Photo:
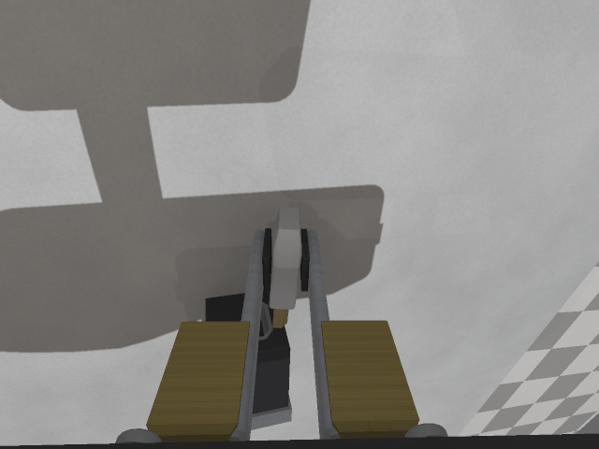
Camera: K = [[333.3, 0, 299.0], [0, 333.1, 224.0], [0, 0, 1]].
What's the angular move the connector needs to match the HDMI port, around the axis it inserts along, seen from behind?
12 degrees counterclockwise
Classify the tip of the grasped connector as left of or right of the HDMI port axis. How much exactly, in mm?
6.8 mm right
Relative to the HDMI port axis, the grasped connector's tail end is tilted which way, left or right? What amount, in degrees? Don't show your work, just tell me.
3° right
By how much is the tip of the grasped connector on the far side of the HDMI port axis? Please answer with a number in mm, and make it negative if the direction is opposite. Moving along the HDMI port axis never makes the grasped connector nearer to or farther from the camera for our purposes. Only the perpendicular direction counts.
1.6
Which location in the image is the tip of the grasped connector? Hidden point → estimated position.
(280, 311)
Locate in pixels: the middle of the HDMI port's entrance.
(259, 318)
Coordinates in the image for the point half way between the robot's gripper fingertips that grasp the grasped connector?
(286, 244)
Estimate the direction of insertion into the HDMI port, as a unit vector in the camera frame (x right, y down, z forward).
[-0.04, 0.84, 0.54]
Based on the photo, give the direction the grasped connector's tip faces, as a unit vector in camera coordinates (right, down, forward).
[-0.10, 0.84, 0.54]
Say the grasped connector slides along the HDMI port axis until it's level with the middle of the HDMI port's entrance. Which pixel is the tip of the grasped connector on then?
(280, 313)
